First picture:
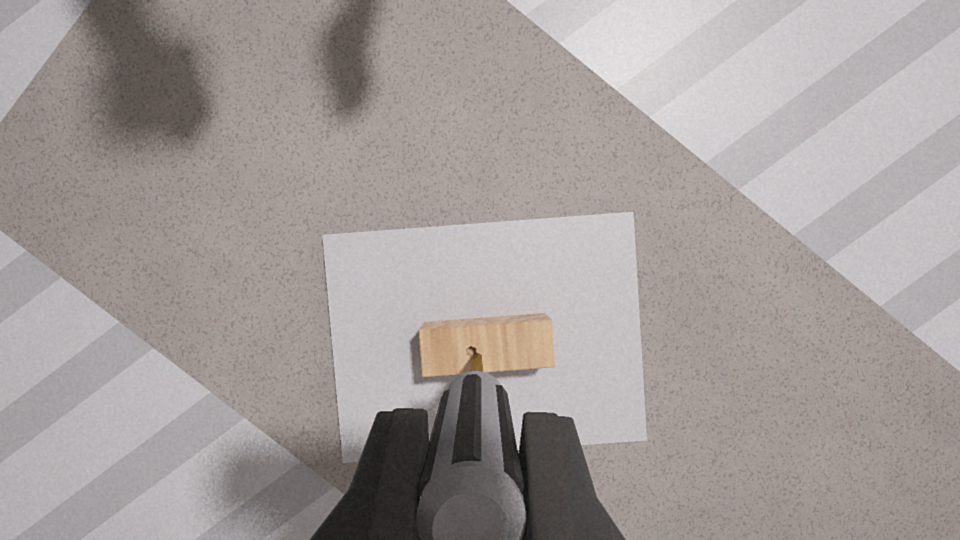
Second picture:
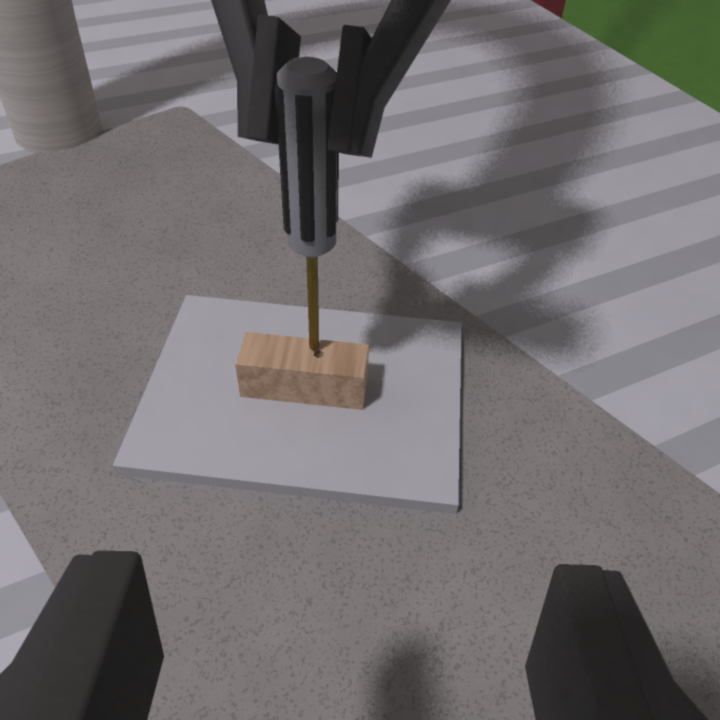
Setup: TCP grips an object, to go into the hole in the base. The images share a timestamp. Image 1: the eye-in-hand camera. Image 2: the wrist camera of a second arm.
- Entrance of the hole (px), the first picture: [471, 351]
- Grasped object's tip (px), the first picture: [477, 357]
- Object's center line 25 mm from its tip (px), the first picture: [476, 373]
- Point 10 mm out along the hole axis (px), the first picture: [470, 357]
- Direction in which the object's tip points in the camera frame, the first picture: [0.00, -0.05, 1.00]
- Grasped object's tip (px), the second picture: [314, 347]
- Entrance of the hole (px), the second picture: [318, 354]
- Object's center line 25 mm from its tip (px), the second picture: [313, 304]
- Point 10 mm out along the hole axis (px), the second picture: [318, 337]
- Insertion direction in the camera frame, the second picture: [-0.03, 0.68, 0.73]
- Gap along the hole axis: 1.3 mm
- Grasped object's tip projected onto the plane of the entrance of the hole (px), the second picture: [314, 349]
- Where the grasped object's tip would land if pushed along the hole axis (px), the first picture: [477, 356]
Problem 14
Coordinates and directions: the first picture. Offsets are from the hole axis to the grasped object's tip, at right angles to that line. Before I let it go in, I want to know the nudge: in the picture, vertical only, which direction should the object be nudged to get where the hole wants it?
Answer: Up
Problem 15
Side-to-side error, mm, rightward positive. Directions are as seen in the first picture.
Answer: 2.4 mm
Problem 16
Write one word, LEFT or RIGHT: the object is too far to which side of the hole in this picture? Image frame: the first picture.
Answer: RIGHT
